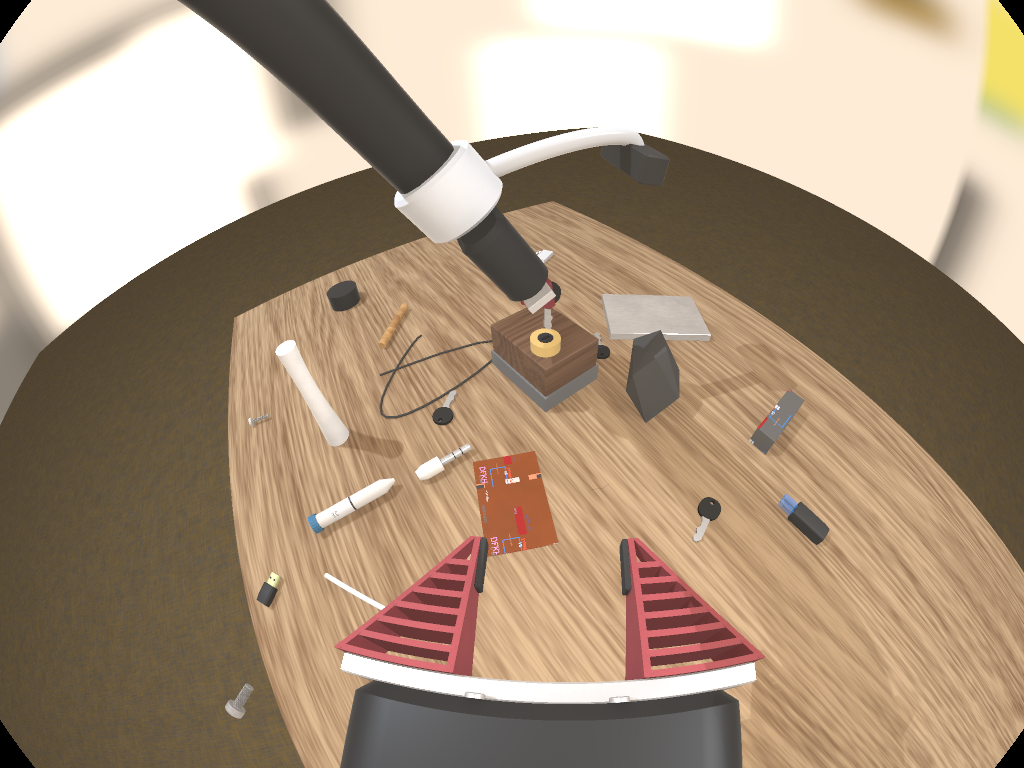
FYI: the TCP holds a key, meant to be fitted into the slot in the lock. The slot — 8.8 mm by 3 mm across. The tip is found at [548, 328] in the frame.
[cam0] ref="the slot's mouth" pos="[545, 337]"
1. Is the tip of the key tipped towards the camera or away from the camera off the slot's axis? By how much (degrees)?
towards, 14 deg
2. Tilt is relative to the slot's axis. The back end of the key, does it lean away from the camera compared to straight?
Yes
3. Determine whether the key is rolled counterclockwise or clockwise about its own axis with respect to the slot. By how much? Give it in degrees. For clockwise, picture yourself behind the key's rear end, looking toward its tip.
Can't tell exactly from this view: probably between 32 deg clockwise and 8 deg counterclockwise. I'd look again from closer, or from another side.
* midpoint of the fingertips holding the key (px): [549, 302]
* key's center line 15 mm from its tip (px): [548, 312]
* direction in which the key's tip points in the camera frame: [0.01, 0.85, 0.52]
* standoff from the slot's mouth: 7.8 mm
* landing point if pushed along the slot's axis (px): [548, 335]
